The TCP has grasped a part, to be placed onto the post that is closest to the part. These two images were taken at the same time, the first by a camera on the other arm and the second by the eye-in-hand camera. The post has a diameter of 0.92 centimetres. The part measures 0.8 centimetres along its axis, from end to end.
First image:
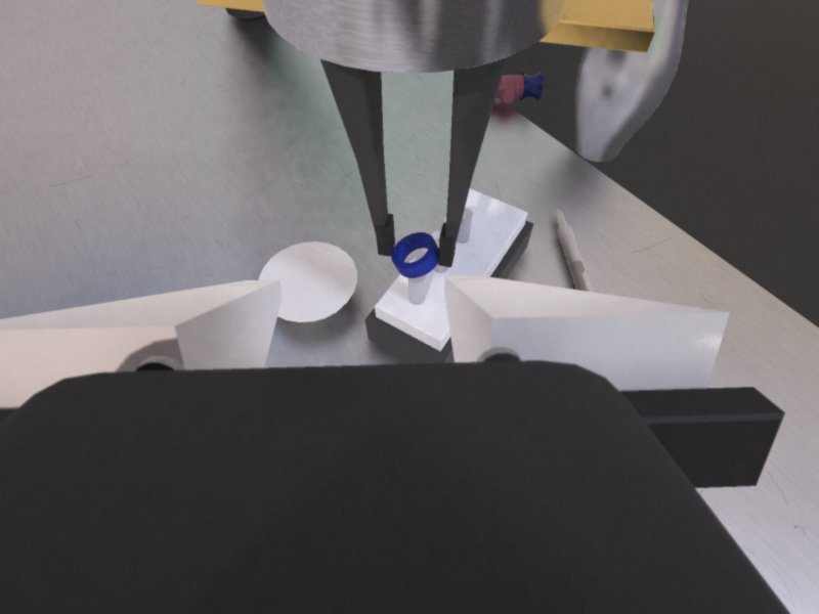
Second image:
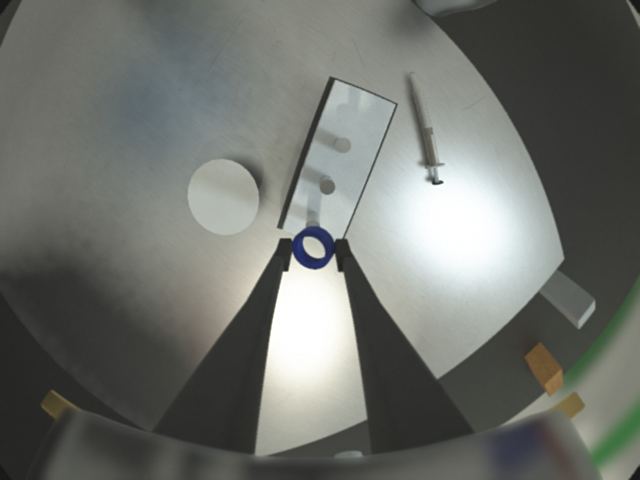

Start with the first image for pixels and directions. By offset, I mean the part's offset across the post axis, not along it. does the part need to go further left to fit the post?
yes
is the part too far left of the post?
no
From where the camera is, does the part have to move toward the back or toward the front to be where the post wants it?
back
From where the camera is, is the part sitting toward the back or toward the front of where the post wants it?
front
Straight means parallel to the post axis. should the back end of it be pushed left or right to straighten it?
right
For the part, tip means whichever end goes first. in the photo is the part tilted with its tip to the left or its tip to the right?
right
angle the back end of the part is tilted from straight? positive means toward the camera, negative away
-4°
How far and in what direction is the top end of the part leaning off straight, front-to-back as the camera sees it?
4° away from the camera
